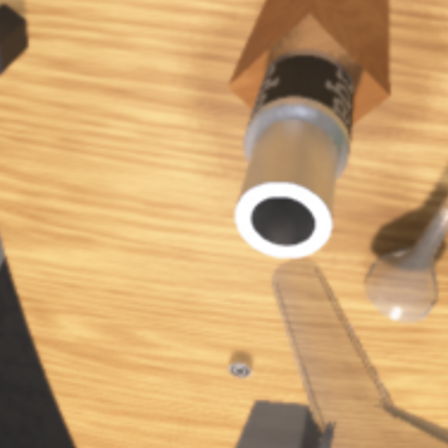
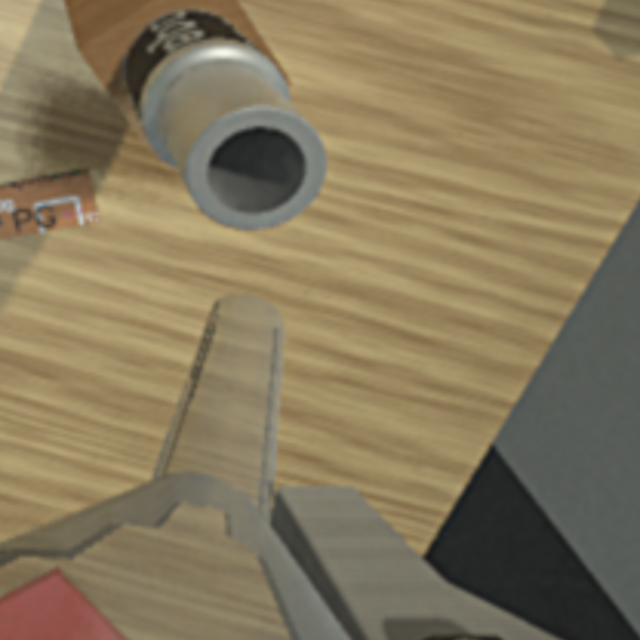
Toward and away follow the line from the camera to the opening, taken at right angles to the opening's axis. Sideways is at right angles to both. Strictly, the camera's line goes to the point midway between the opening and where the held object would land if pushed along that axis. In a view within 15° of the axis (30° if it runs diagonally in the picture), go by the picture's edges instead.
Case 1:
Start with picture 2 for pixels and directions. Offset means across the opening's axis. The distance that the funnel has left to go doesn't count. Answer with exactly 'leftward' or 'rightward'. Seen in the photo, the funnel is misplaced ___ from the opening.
leftward
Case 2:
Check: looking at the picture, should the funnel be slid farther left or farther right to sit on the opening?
Farther right
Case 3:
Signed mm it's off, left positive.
12.1 mm
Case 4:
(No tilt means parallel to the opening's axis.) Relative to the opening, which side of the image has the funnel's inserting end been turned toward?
Right
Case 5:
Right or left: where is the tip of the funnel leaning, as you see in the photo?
right
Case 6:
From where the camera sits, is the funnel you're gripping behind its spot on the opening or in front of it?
Behind
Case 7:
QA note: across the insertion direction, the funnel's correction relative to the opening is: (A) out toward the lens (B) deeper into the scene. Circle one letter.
A
